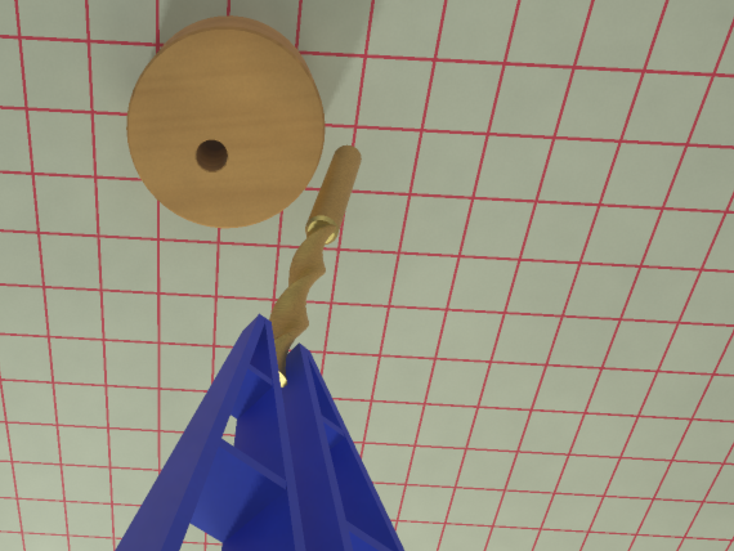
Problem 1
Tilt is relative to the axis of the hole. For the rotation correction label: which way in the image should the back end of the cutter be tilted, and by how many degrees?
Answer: Right, 15°
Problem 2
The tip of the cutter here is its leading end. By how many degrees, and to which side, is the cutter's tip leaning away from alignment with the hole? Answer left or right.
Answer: 15 degrees, right
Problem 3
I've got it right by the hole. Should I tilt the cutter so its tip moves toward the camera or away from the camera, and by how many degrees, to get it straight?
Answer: Tip away from the camera, 7°
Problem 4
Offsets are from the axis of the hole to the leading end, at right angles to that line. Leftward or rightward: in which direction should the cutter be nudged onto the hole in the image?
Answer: Leftward
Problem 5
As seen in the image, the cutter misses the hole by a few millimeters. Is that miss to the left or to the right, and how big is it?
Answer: To the right, 42.9 mm
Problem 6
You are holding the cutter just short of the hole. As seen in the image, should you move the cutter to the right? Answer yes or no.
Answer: No
